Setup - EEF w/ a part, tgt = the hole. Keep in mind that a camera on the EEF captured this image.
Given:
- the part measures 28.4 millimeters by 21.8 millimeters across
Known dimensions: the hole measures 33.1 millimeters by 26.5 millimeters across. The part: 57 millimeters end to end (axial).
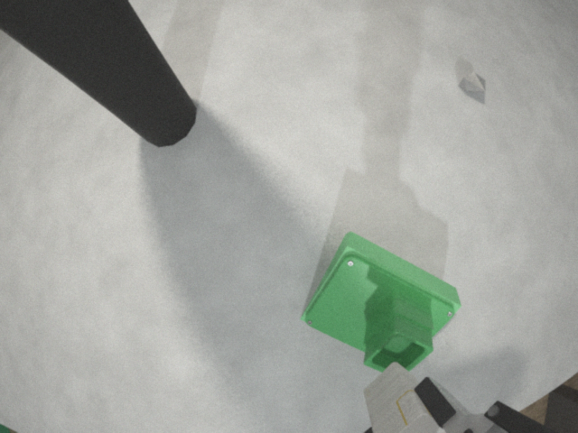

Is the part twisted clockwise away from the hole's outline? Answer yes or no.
Yes
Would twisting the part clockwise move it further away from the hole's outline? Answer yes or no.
Yes
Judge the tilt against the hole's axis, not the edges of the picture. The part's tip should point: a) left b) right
b
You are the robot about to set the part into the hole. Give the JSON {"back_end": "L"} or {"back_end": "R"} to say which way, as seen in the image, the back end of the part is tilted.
{"back_end": "R"}
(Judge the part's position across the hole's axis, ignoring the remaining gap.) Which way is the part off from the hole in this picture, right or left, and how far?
Left, 4.6 mm
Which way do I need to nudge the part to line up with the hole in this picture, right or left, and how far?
Right, 4.6 mm
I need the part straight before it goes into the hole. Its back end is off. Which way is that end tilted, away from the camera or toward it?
Toward the camera.
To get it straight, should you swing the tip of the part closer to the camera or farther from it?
closer
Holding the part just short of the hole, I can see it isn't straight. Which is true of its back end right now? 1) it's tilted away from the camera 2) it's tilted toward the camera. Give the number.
2
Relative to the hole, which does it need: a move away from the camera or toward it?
away
